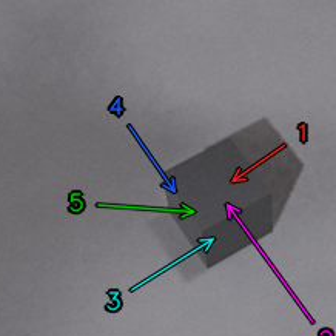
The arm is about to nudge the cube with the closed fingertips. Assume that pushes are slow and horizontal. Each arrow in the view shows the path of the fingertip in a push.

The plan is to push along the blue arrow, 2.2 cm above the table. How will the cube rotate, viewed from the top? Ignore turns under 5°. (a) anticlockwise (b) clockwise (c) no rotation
a
